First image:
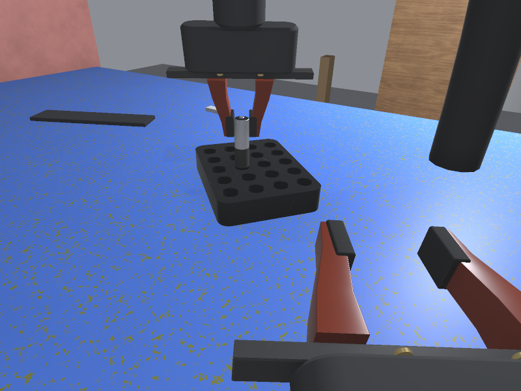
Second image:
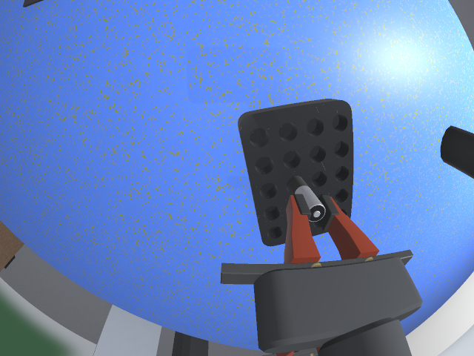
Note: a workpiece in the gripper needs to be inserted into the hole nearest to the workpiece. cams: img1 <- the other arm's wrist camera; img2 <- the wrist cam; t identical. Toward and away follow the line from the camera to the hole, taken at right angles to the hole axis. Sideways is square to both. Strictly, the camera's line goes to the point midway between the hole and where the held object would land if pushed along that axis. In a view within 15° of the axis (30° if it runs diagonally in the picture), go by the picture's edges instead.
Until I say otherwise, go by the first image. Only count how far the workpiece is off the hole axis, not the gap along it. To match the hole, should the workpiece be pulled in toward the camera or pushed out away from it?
Pulled in
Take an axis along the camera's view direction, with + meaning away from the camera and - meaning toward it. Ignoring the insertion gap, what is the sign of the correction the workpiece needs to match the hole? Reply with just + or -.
-
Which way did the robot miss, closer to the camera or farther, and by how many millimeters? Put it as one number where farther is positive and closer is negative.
+2.1 mm
